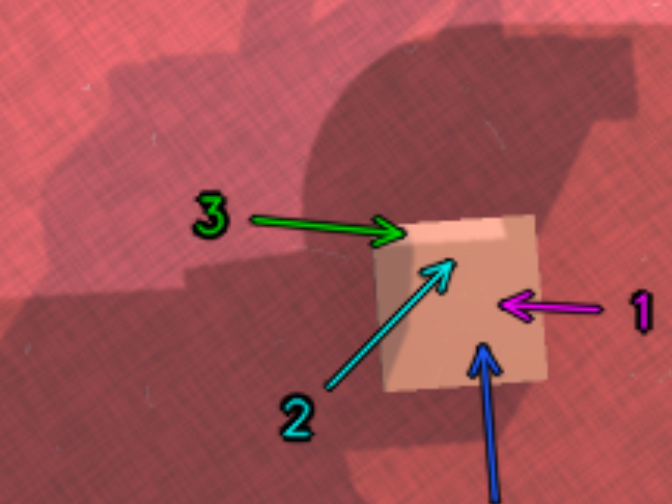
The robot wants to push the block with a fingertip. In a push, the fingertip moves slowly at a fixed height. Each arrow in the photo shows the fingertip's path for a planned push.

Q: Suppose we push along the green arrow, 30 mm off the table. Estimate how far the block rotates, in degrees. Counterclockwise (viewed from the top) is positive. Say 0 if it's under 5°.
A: -16
